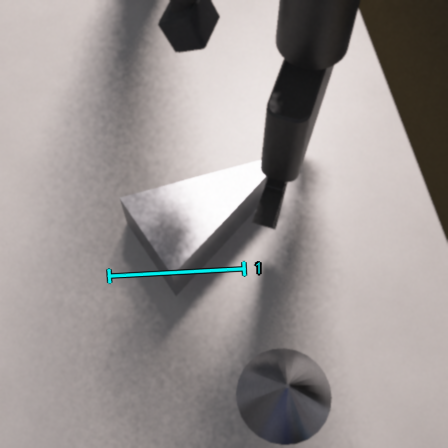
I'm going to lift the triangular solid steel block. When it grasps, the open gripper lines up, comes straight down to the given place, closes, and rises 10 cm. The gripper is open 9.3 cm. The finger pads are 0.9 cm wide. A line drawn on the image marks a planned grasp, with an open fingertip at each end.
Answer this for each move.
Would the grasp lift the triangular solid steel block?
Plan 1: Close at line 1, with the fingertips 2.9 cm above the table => No.
